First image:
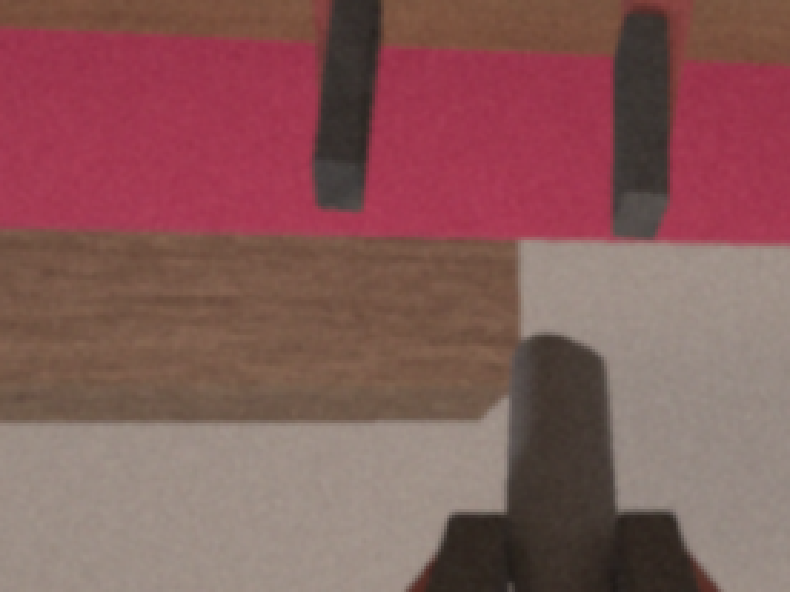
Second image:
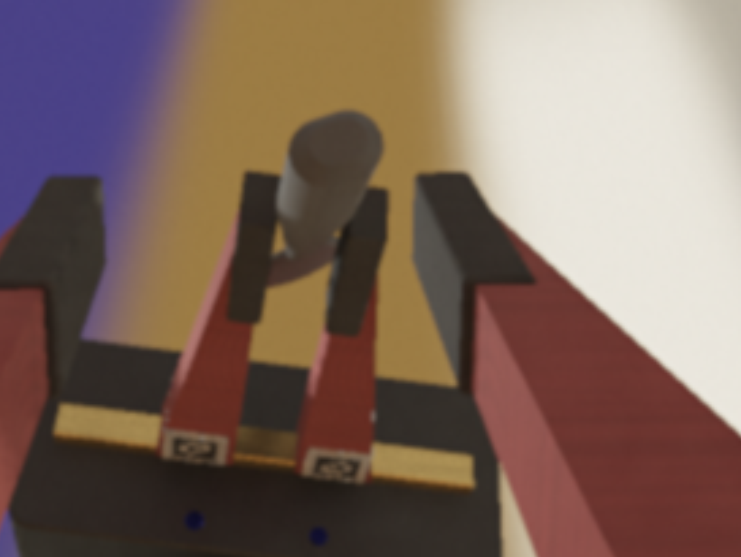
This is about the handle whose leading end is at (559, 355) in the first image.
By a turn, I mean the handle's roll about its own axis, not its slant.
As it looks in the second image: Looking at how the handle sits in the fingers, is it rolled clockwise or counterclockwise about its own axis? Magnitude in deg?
27° counterclockwise
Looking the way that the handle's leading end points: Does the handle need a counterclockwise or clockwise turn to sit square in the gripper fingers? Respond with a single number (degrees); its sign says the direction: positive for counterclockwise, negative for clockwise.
27
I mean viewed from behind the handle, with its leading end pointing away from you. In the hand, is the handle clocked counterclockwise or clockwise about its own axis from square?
clockwise
